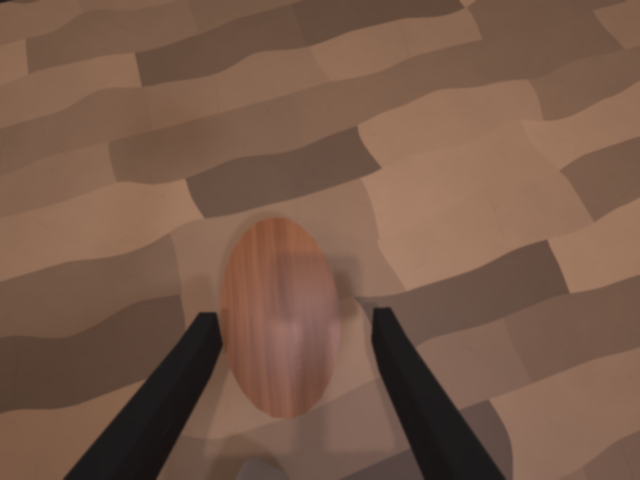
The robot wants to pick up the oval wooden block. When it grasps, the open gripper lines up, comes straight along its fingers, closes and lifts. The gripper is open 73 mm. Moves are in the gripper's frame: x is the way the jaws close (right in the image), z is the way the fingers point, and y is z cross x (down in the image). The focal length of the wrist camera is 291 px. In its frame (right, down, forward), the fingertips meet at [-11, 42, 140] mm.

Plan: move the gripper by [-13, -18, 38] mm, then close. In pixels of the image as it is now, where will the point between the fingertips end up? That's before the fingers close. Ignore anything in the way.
[276, 257]

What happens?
It's held firmly, and lifts cleanly.

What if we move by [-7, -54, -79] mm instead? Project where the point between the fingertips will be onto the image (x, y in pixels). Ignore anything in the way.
[207, 410]

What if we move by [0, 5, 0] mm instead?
[296, 334]

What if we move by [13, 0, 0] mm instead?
[322, 326]

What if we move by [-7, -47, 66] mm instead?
[286, 193]
